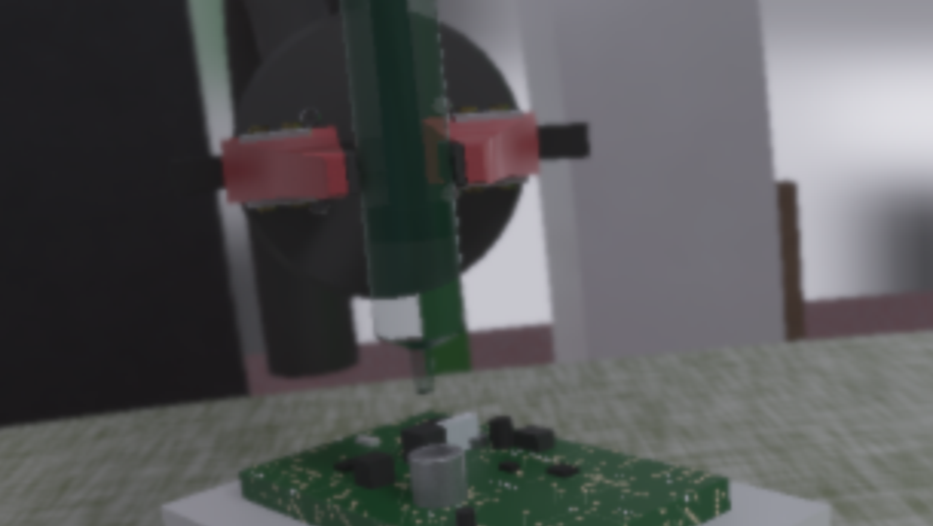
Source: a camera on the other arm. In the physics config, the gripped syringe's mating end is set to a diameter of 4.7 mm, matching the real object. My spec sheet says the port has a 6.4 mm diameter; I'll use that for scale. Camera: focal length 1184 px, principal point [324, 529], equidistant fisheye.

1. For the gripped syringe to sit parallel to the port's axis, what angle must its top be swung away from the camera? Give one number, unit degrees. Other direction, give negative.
-0.2
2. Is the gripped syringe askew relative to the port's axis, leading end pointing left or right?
Left
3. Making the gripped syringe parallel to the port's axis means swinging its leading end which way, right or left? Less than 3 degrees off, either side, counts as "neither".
neither
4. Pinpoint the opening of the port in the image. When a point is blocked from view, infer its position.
[435, 451]
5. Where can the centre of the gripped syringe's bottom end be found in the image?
[424, 391]
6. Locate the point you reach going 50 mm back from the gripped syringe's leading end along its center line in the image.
[401, 131]
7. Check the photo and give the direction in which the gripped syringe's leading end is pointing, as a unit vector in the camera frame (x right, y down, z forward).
[0.10, 0.94, 0.34]
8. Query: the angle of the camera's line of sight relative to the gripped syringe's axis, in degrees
76.4 degrees
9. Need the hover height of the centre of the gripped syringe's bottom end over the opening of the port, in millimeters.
12 mm
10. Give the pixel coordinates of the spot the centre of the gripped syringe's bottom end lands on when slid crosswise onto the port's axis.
[428, 392]
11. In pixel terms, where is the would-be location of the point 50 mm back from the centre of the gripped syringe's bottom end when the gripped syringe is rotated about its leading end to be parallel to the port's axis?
[392, 132]
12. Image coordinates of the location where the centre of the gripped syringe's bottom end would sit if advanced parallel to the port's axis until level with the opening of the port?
[431, 451]
